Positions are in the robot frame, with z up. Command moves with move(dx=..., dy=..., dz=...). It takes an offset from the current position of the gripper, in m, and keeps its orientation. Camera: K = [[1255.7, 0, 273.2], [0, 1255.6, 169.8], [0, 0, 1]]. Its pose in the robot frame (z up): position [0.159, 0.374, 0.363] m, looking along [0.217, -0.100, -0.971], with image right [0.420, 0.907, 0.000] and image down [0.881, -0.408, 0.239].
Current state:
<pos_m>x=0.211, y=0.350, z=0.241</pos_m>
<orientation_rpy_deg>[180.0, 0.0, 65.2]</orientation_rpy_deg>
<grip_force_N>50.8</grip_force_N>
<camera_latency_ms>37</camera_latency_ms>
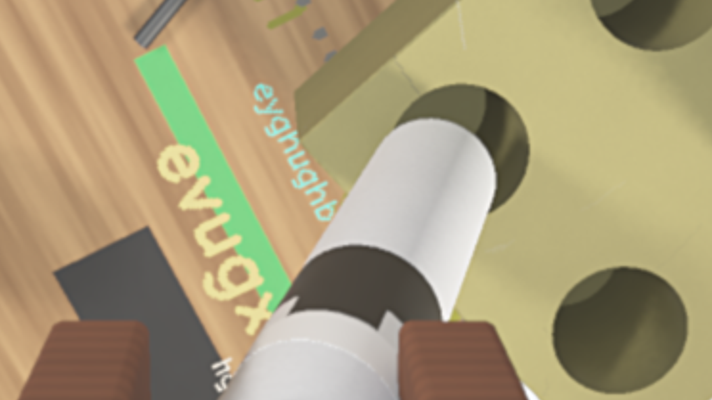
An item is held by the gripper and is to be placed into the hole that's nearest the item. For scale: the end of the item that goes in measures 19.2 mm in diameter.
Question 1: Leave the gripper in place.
move(dx=0.000, dy=0.000, dz=0.000)

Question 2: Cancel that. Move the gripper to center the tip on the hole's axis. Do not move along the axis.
move(dx=0.000, dy=0.005, dz=0.000)
